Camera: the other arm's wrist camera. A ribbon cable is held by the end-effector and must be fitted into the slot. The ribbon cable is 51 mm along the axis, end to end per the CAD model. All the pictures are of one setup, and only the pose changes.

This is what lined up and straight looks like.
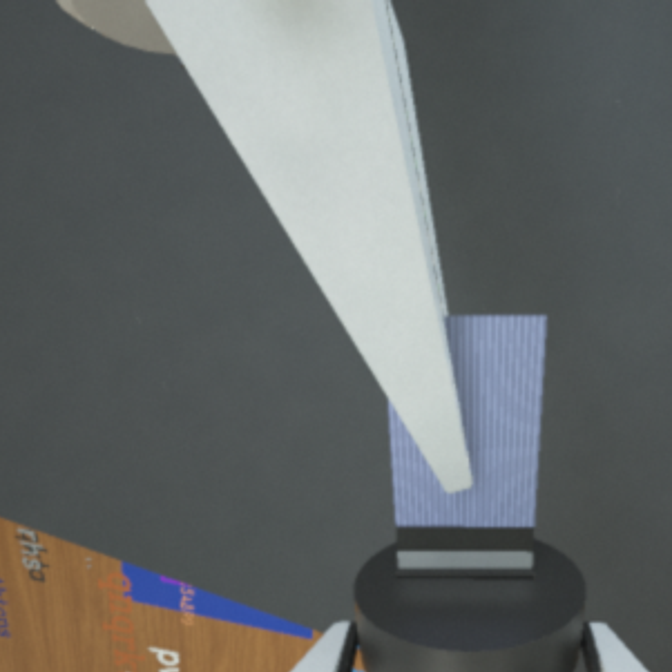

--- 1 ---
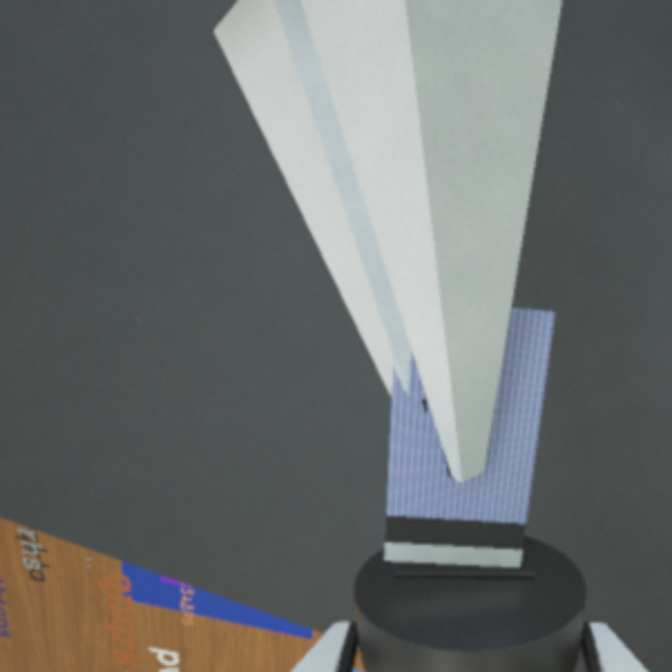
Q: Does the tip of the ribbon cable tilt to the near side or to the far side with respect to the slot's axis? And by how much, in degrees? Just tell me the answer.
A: near side, 6°

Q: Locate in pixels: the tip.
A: x=453, y=563

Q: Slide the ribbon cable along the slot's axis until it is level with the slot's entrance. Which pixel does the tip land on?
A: x=453, y=580

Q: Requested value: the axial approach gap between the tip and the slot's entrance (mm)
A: 4.2 mm

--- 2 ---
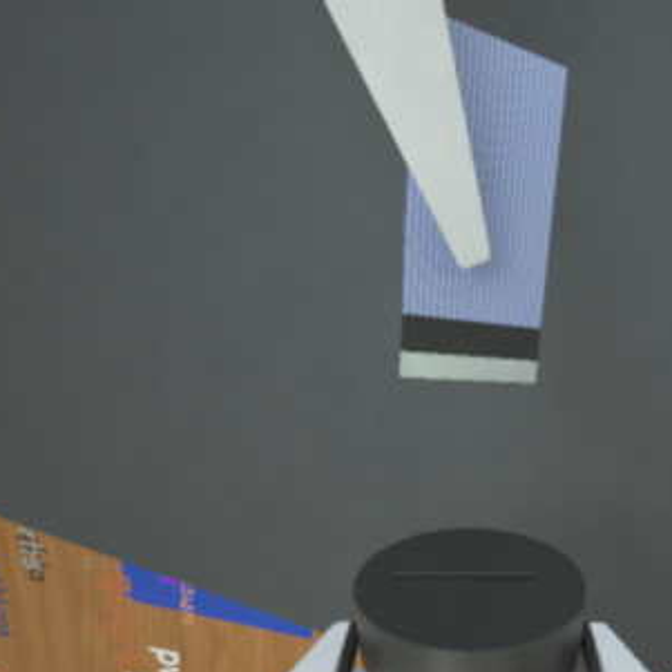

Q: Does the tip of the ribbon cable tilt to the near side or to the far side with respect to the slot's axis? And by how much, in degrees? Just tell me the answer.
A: near side, 9°

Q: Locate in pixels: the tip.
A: x=472, y=379

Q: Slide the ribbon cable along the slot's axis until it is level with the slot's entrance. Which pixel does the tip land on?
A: x=471, y=579

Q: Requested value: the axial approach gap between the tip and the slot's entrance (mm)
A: 42.4 mm

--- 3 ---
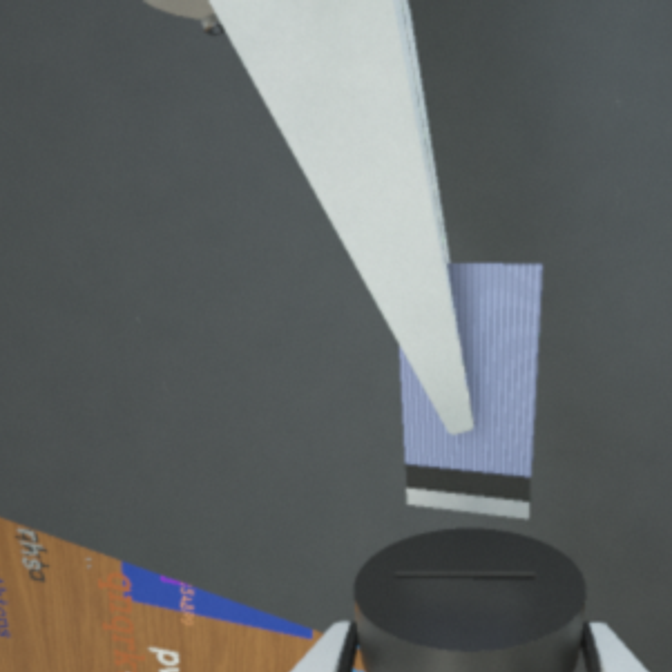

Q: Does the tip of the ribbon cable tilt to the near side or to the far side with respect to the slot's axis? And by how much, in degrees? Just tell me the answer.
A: 0°

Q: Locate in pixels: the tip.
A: x=466, y=510

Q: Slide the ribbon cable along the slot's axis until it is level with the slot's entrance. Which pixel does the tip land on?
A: x=466, y=549

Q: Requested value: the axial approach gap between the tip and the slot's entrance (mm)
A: 10.0 mm
